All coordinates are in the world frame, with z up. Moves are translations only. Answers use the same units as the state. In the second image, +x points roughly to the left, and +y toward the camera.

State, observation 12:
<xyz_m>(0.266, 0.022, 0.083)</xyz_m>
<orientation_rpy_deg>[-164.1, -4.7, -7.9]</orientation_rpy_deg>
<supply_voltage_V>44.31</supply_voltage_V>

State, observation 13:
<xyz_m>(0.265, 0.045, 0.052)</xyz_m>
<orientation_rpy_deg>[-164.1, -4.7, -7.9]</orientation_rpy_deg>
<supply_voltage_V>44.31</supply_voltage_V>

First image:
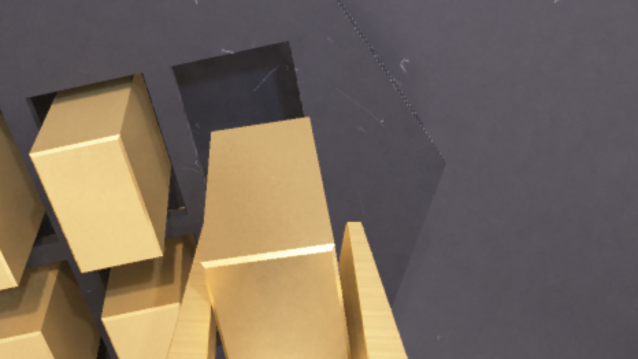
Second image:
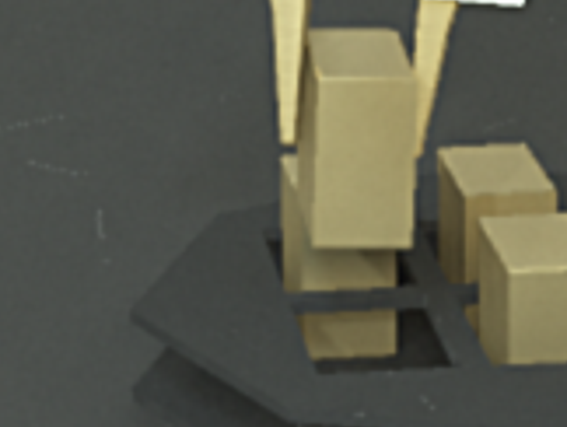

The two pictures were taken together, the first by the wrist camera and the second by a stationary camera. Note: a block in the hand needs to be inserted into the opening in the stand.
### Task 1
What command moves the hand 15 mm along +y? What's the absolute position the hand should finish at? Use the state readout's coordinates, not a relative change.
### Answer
(0.265, 0.060, 0.052)
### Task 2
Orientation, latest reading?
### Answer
[-164.1, -4.7, -7.9]
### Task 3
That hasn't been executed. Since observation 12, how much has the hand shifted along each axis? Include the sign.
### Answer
(-0.001, 0.023, -0.031)
